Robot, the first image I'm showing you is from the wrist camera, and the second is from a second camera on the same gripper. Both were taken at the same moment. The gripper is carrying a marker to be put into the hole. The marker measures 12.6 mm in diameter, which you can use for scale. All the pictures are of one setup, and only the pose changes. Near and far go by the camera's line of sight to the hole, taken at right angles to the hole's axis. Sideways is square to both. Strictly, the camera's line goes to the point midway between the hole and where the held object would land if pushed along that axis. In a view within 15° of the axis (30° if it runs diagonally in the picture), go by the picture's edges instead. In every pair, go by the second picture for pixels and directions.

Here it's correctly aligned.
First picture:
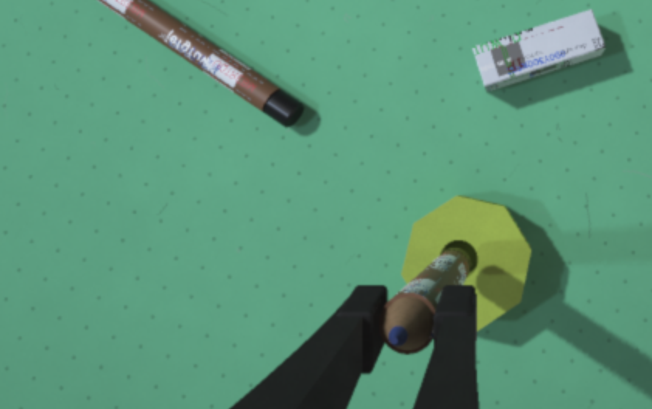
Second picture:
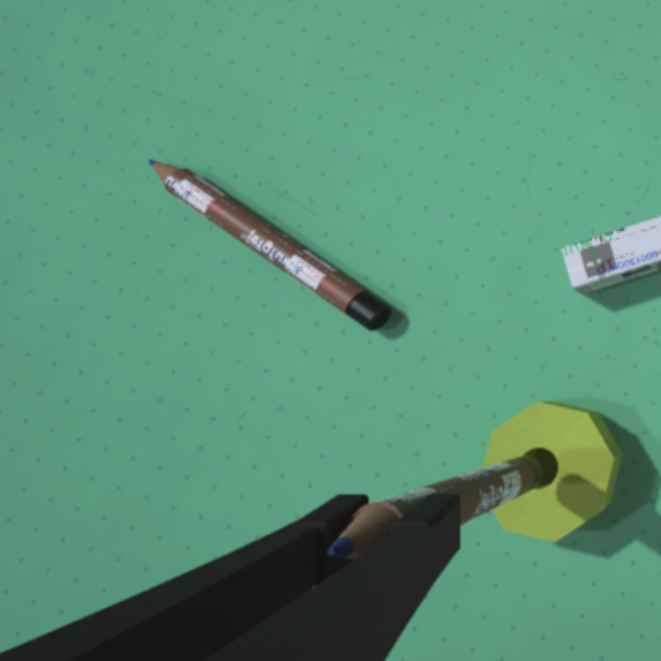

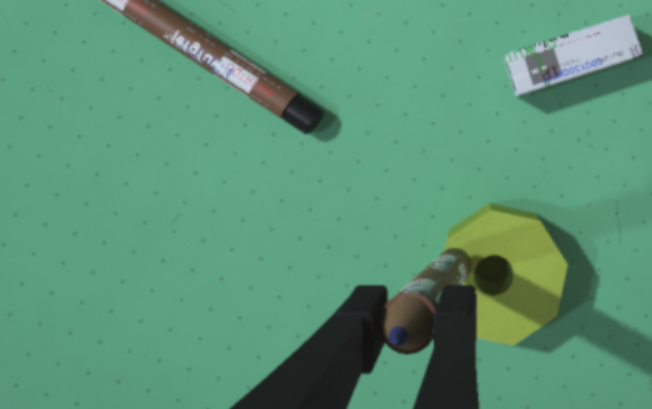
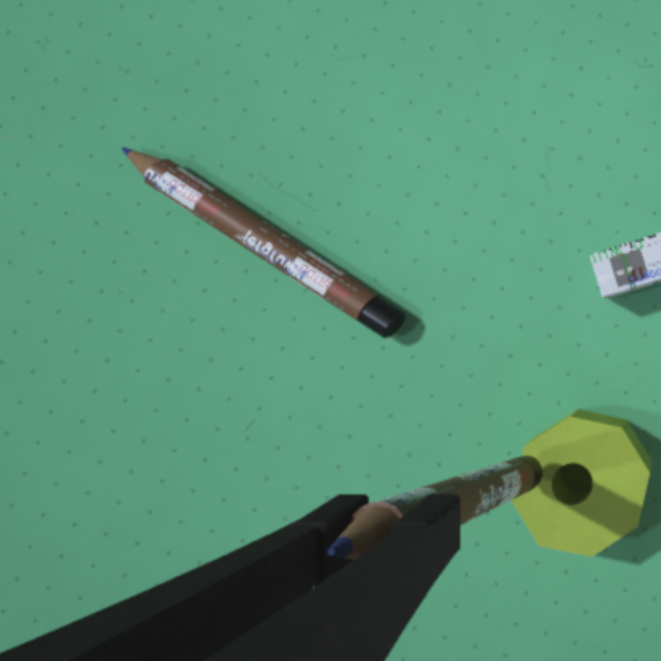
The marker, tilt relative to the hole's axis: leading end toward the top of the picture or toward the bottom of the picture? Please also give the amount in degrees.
Down, 6 degrees
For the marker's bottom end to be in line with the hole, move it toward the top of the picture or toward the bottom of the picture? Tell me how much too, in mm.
Down, 7 mm
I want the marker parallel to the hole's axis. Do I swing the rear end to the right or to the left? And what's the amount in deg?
Right, 4 degrees

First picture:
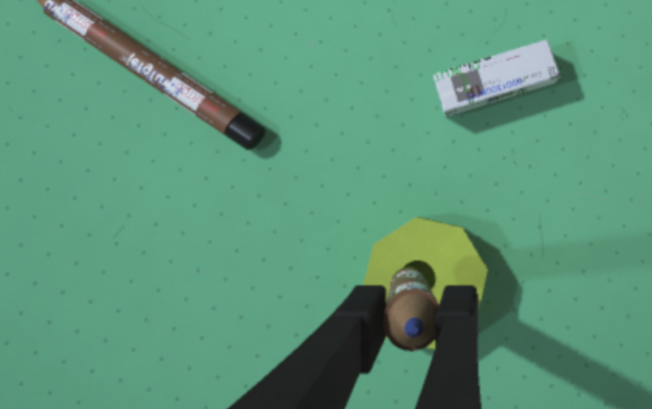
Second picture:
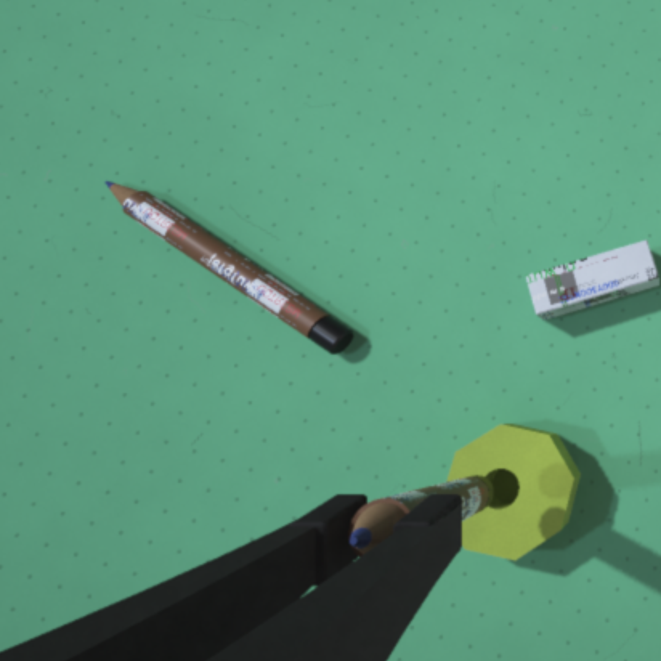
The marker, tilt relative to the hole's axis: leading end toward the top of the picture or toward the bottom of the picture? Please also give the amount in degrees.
Down, 2 degrees
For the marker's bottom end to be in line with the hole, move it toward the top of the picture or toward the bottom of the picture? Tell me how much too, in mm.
Down, 1 mm
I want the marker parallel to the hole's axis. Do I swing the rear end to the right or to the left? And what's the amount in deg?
Left, 5 degrees

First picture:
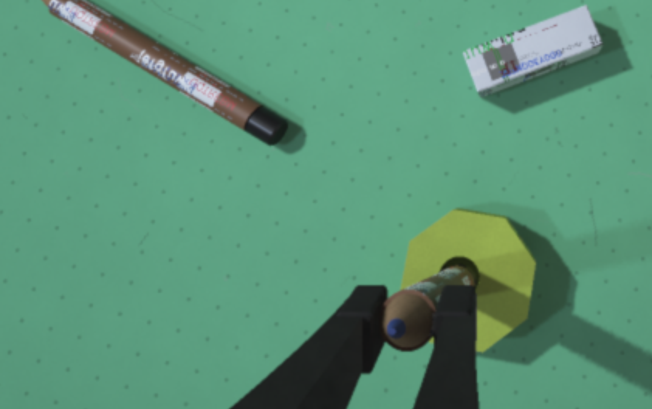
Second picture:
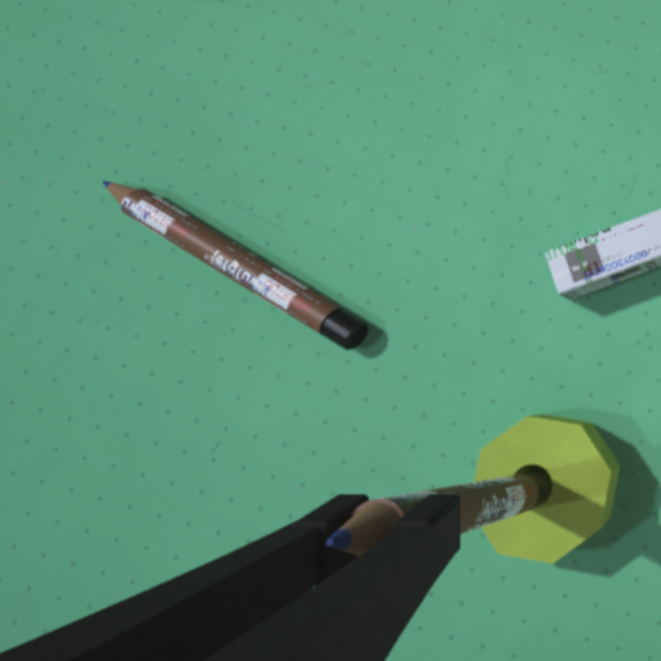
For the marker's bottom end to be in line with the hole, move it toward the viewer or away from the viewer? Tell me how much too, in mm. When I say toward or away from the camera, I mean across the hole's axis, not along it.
0 mm
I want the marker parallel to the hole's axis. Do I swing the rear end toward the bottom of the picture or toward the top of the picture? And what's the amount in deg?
Down, 4 degrees

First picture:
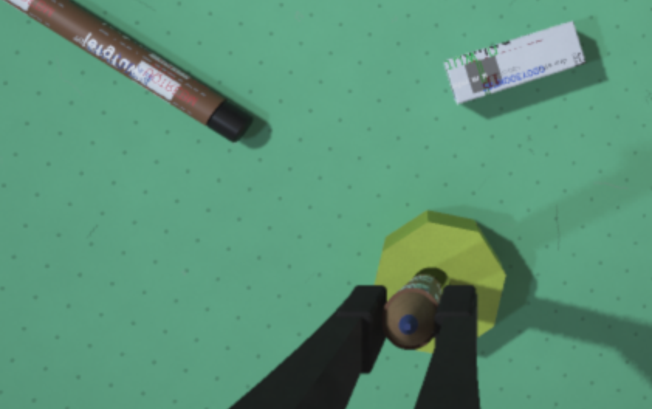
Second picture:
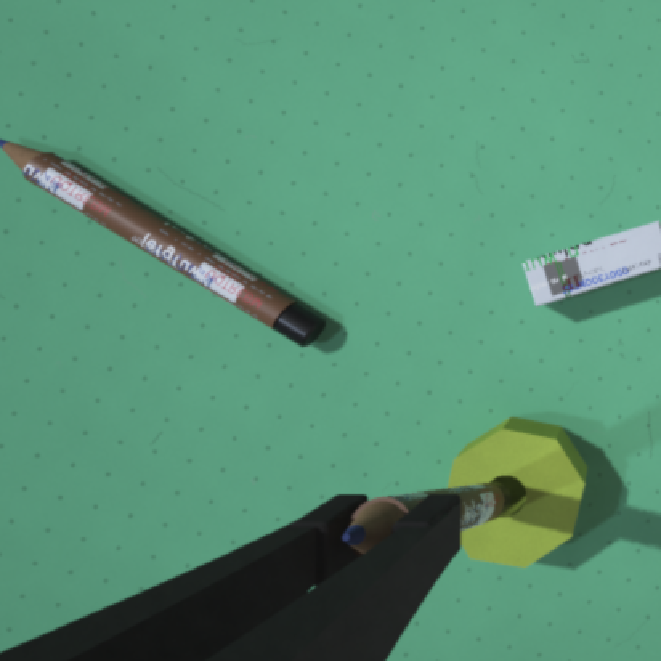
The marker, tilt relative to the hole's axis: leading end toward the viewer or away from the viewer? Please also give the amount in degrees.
Away, 13 degrees
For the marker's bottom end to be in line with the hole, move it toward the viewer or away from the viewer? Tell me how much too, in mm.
Away, 1 mm
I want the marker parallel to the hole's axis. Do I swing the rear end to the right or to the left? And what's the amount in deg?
Right, 9 degrees
